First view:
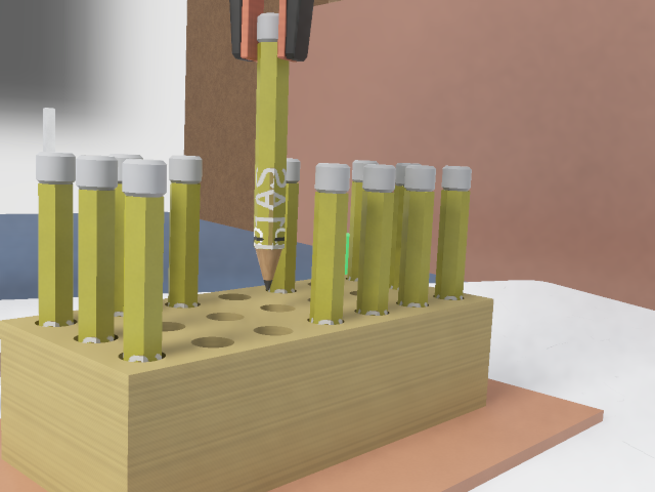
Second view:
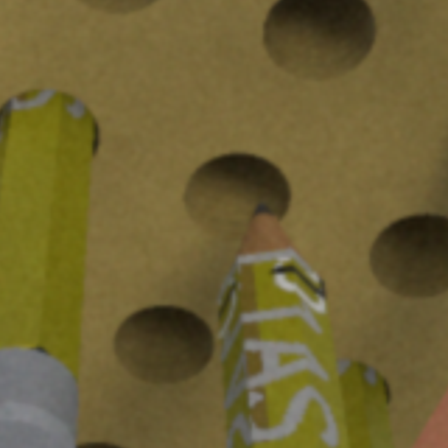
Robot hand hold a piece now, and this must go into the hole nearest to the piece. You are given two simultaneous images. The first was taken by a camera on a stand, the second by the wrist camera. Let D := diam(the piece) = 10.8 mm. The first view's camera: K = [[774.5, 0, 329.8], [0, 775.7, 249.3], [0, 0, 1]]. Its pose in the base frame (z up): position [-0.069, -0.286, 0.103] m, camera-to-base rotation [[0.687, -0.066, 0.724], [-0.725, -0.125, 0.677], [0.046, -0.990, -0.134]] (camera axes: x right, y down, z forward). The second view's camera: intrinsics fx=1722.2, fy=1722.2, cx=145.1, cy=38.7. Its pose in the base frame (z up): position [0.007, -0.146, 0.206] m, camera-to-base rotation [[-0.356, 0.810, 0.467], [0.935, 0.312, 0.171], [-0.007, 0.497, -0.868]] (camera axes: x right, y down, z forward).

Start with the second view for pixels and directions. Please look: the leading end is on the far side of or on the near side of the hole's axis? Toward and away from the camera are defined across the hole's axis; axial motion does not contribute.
near side
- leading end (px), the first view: (267, 289)
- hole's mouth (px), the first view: (277, 308)
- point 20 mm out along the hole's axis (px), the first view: (279, 249)
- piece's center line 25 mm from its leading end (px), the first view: (269, 215)
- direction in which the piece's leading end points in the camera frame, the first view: [-0.03, 0.99, 0.14]
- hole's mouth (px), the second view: (237, 197)
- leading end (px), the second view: (261, 206)
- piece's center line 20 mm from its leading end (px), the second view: (274, 325)
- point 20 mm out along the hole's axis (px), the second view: (245, 310)
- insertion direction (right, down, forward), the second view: [0.01, -0.50, 0.87]
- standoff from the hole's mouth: 6.6 mm
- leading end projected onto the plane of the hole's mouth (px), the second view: (258, 172)
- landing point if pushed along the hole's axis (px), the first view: (267, 309)
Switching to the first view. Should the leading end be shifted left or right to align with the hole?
right
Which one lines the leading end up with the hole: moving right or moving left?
right
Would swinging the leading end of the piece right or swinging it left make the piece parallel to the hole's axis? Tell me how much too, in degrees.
1 deg left
